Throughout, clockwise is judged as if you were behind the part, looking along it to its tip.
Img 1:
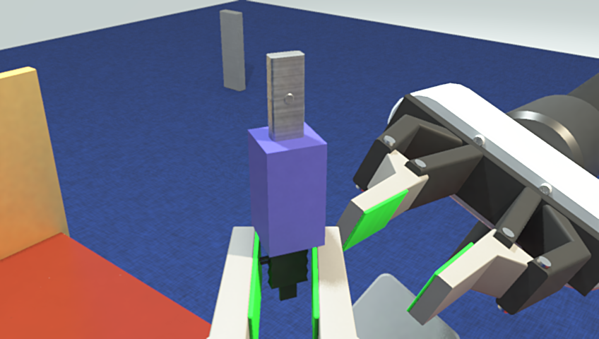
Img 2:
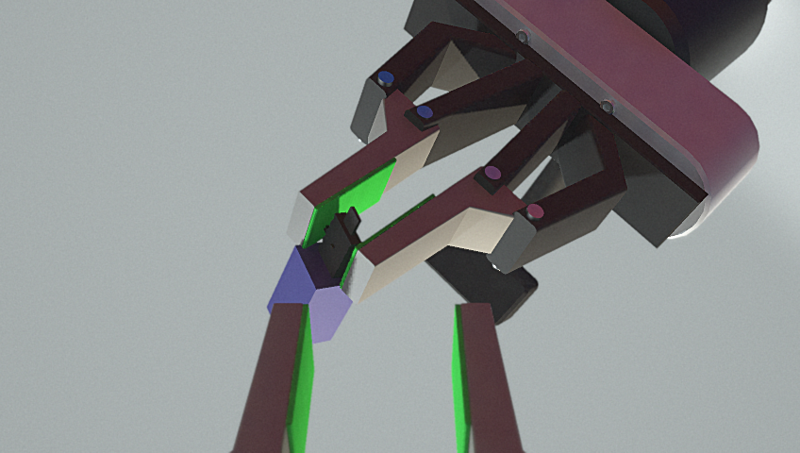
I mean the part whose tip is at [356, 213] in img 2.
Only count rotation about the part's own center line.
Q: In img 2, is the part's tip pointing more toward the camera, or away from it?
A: Toward
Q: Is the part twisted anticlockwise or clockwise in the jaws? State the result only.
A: Anticlockwise
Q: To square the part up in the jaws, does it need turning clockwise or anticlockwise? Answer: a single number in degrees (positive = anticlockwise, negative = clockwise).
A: -21.3
